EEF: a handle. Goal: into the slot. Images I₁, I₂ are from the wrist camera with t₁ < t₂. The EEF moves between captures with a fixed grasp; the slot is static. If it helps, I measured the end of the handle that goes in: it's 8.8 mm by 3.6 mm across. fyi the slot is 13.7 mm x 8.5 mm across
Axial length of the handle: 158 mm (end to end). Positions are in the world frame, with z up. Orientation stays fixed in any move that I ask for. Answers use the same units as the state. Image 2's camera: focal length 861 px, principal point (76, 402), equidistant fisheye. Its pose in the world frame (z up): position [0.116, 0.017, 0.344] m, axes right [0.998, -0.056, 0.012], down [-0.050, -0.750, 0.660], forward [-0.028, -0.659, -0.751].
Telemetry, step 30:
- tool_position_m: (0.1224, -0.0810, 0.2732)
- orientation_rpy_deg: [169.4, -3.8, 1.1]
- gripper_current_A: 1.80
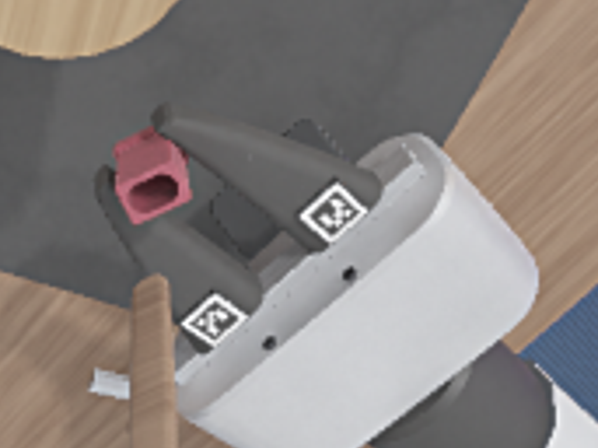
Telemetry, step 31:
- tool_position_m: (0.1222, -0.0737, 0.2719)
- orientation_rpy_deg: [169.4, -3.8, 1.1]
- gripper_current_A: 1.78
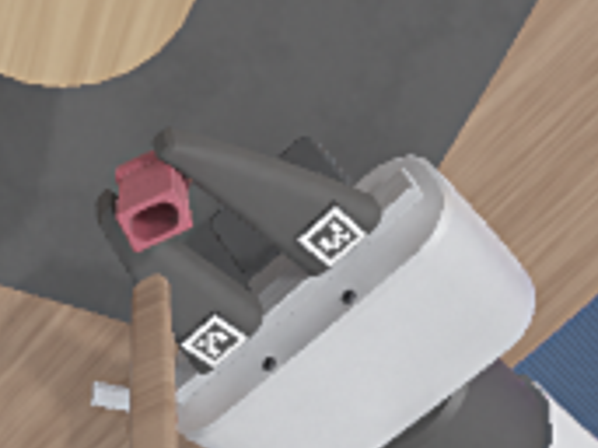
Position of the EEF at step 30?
(0.1224, -0.0810, 0.2732)

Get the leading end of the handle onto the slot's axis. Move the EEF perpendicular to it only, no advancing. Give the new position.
(0.1237, -0.0695, 0.2712)

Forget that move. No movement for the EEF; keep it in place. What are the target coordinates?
(0.1222, -0.0737, 0.2719)
